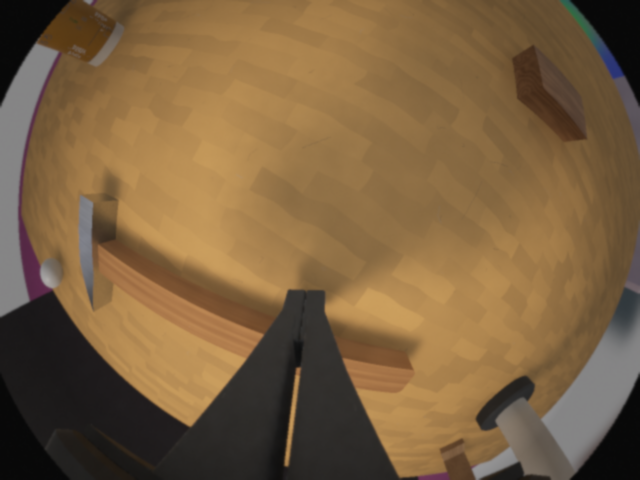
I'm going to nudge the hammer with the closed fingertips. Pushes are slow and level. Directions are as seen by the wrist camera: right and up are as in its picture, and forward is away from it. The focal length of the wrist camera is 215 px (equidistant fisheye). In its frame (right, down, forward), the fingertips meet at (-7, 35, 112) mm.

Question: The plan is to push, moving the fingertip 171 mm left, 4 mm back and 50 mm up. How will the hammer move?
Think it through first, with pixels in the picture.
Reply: The push goes from (306, 304) to (98, 220).
In the picture, it goes mostly left.
The center of mass is at (107, 254).
The push's line passes above the center of mass.
Pushing left, above the center of mass, turns it counterclockwise.
Answer: It slides, and turns counterclockwise by about 20° (seen from above).

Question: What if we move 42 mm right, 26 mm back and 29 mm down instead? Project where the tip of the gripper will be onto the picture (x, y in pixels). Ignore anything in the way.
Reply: (392, 372)

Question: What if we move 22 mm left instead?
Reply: (267, 303)

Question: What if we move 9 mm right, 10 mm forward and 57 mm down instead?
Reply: (322, 378)
